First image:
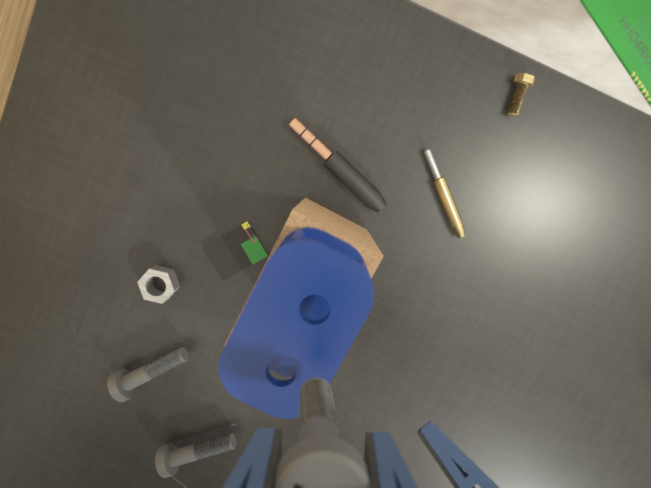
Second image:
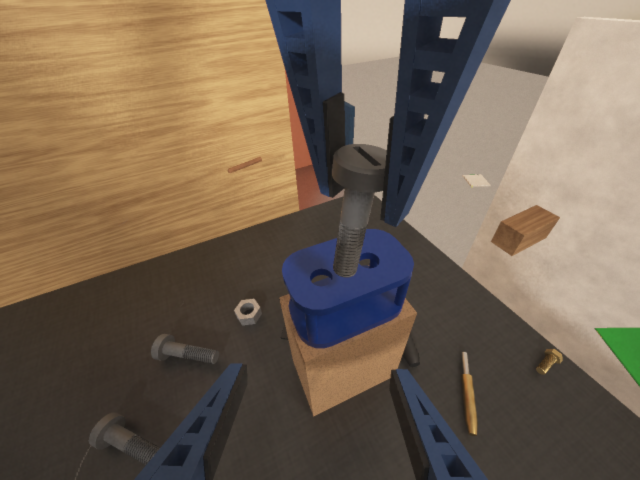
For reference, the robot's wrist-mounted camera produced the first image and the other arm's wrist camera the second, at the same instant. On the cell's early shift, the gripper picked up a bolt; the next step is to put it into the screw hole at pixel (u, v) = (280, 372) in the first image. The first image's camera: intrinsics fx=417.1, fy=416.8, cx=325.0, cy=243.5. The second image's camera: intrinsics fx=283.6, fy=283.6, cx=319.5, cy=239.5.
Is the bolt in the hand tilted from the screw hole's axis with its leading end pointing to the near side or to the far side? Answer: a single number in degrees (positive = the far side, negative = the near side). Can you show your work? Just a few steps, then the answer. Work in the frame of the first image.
If it were straight, the bolt would be seen about 29° from end-on
It's seen about 24° from end-on
Its rear end leans 29 - 24 = 5° to the near side, so its leading end points to the far side
Answer: 5
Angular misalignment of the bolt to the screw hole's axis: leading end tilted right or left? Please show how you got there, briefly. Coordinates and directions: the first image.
Leading end at [315, 392]
30 mm back along its center line: [319, 447]
If it were straight, that would be at [311, 458]
The difference has a component of 6.4 px right
At about 4.29 px/mm, that's 6.4 / 4.29 = 1.5 mm
Its rear end leans asin(1.5 / 30) = 3° that way, so its leading end points left
Answer: Left
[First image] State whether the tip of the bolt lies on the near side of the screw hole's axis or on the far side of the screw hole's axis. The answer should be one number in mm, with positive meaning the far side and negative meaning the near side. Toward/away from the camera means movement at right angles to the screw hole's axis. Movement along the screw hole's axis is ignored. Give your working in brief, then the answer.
The first image: leading end at [315, 392], screw hole at [280, 372]
The second image: leading end at [344, 268], screw hole at [321, 277]
Let g be the gap along the axis, d the offset away from the first image's camera, and s the offset to the right in the first image
s ≈ 12.1 mm
In the first image it looks 3.1 mm out along the axis: 0.46 g + 0.88 d - 0.08 s = 3.1
In the second image it looks 2.9 mm out along the axis: 0.64 g - 0.49 d - 0.59 s = 2.9
Solving: g = 13.7 mm, d = -2.6 mm
Answer: -2.6
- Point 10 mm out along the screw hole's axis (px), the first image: [277, 387]
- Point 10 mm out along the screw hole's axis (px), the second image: [320, 262]
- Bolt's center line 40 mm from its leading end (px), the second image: [361, 181]
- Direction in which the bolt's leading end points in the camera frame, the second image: [-0.07, 0.75, 0.66]
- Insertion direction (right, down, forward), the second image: [0.03, 0.73, 0.68]
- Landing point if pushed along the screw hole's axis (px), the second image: [343, 289]
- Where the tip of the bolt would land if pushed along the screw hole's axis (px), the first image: [317, 371]
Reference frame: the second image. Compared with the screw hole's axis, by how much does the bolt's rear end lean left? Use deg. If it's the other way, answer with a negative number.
-6
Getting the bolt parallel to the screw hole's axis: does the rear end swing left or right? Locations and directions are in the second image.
Left
